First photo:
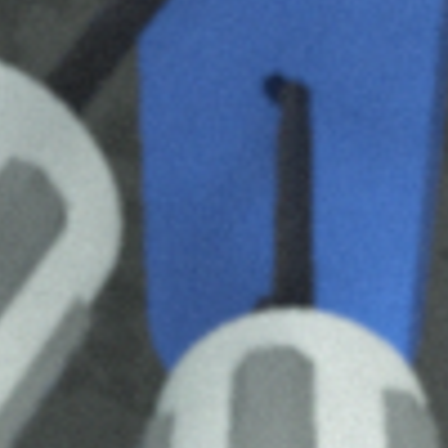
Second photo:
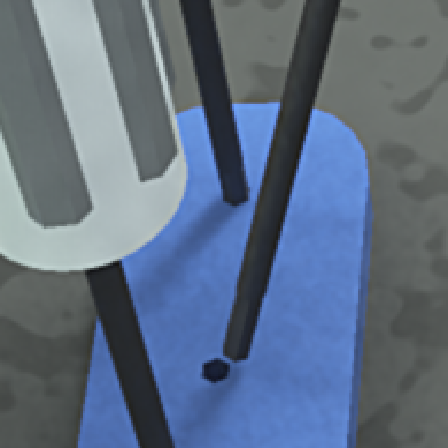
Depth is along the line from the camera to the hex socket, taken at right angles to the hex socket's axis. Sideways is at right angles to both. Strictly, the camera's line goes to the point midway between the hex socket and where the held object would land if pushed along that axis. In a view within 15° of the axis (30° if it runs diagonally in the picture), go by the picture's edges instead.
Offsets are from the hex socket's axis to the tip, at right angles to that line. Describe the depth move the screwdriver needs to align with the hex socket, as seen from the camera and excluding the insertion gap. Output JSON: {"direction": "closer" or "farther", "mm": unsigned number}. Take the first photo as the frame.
{"direction": "farther", "mm": 2.0}
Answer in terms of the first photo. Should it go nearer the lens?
No
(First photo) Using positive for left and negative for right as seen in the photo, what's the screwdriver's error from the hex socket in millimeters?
-1.8 mm
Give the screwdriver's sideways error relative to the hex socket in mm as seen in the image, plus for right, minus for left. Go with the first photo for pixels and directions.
+1.8 mm
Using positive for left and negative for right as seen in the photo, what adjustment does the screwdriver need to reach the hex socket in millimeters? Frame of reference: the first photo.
+1.8 mm
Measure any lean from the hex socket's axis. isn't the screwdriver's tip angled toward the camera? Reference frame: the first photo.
no
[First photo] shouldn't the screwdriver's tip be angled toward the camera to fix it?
yes
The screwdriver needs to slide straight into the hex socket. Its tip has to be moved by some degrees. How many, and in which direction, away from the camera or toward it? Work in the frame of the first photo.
17 degrees, toward the camera.
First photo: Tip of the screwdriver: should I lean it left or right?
Right.
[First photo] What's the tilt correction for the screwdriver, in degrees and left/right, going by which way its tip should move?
10° right
